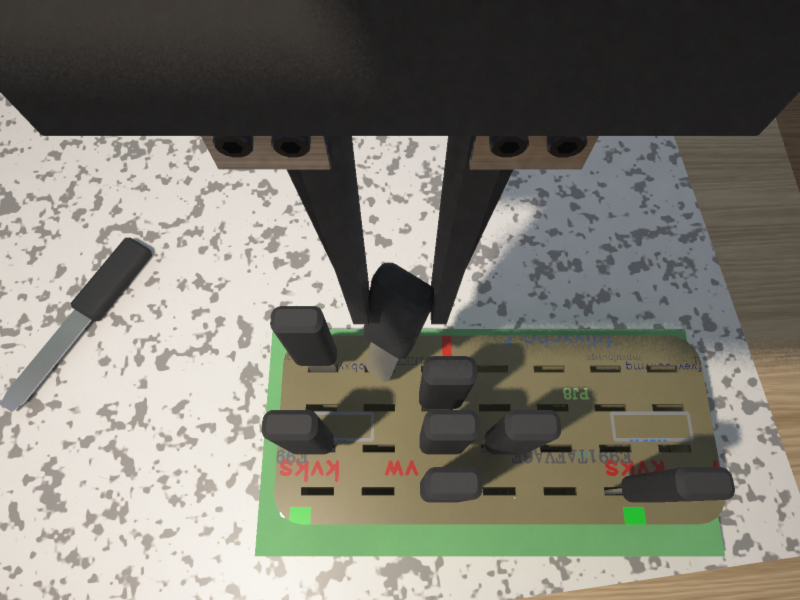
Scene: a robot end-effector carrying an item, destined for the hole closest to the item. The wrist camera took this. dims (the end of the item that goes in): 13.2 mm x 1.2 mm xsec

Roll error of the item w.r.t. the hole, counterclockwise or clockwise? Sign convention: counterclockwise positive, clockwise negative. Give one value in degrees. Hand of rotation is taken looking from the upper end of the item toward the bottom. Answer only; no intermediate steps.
-32

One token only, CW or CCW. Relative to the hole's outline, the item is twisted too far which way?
CW

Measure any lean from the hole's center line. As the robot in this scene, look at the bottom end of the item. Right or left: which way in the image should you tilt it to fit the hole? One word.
right

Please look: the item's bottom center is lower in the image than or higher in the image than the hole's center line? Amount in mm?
lower, 5 mm

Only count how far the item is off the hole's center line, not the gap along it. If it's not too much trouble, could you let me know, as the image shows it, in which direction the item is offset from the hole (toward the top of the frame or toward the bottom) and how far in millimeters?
Toward the bottom of the frame, 5 mm

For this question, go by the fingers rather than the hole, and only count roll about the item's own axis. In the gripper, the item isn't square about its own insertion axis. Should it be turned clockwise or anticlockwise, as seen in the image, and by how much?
anticlockwise, 32°

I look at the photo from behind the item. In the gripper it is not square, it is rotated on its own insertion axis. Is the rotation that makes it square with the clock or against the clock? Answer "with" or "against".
against
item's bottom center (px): [376, 376]
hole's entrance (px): [379, 369]
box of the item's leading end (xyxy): [368, 370, 385, 381]
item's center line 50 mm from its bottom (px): [384, 350]
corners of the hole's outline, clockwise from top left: [364, 365], [395, 365], [395, 372], [364, 372]
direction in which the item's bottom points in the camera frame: [-0.10, 0.34, 0.93]

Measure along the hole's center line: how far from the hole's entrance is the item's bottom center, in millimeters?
Hard to tell when looking along the axis: roughly 0 to 21 mm. A look from the side would settle it.
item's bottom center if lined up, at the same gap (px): [379, 365]
